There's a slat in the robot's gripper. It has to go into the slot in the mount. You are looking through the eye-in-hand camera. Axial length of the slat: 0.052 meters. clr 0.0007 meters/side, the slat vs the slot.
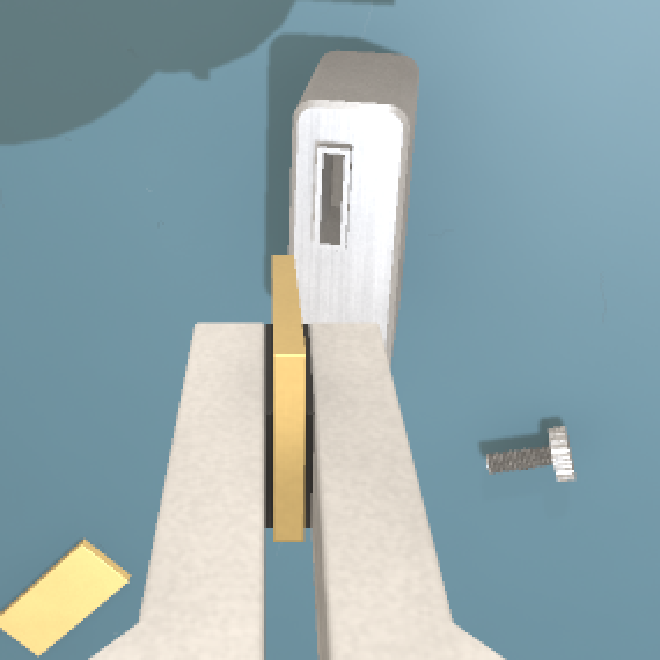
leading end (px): (283, 320)
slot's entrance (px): (331, 200)
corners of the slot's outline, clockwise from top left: (323, 153), (344, 154), (339, 245), (319, 243)
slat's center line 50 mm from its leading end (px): (288, 442)
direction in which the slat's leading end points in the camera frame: [0.00, -0.20, 0.98]
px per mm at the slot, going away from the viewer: 4.3
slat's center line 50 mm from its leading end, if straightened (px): (204, 550)

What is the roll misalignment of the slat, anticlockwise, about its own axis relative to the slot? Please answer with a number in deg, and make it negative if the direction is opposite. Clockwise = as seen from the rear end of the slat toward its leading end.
2

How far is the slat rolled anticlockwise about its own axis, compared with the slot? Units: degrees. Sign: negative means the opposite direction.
2

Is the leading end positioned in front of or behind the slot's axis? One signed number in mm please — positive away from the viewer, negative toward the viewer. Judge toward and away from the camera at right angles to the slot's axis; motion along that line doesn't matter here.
-12.0

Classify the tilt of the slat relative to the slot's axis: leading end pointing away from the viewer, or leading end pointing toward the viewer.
away

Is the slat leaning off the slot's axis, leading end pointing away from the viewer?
yes

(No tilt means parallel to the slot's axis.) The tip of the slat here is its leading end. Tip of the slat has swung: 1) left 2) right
1
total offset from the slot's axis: 12.1 mm
